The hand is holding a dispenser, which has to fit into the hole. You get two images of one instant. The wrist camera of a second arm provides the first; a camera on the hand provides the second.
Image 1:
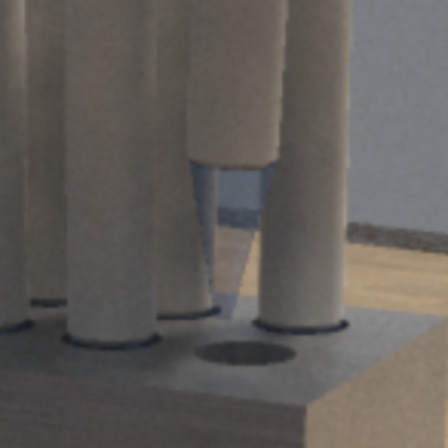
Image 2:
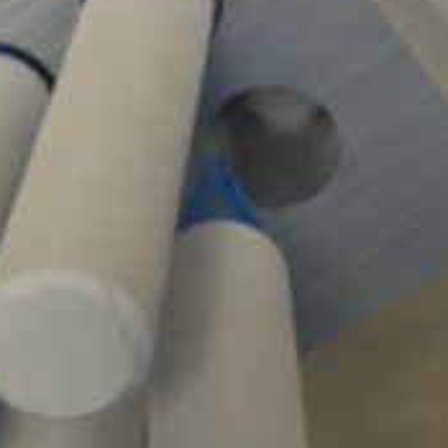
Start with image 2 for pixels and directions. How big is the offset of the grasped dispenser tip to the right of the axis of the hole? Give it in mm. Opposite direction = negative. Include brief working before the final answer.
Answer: Tip at x=214, y=165, hole at x=272, y=147
Gap along the axis ≈ 3.9 mm
Pushed straight in, it lands at x=216, y=148
Its miss has a component of 55.3 px to the left
Scale that way ≈ 9.78 px/mm
Offset = 55.3 / 9.78 = 5.7 mm
Answer: -5.7
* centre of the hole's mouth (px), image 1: x=245, y=353
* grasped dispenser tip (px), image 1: x=223, y=317
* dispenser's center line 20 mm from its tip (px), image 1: x=230, y=176
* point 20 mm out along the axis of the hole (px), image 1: x=247, y=208
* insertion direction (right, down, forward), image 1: [-0.01, 0.96, 0.27]
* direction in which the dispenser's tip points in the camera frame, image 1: [-0.05, 0.94, 0.35]
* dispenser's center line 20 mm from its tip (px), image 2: x=218, y=264
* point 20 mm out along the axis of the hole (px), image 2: x=263, y=241
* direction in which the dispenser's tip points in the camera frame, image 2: [-0.14, -0.40, 0.91]
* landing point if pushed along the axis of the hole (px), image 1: x=222, y=344
